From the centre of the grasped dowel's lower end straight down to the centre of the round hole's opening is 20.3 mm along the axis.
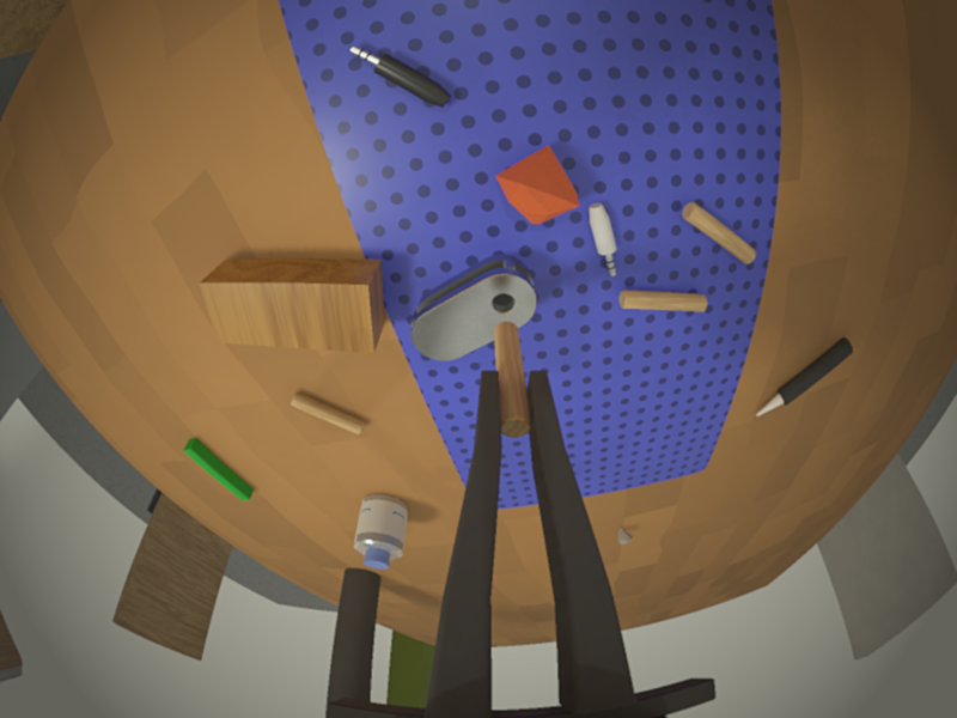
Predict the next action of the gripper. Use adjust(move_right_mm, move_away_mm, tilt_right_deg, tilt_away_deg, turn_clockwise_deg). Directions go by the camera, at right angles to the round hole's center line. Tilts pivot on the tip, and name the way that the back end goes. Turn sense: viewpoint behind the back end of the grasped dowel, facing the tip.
adjust(0.0, 0.1, 0, 0, 0)
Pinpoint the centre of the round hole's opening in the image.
[503, 304]
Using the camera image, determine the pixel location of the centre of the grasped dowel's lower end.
[506, 330]
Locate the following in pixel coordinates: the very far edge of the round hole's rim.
[504, 313]
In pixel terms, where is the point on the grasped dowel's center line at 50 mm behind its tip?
[515, 428]
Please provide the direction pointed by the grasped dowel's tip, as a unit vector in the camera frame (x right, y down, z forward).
[0.00, -0.64, 0.77]
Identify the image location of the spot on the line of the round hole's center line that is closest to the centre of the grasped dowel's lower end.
[506, 330]
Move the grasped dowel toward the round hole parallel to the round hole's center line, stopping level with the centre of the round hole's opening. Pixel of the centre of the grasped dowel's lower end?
[503, 303]
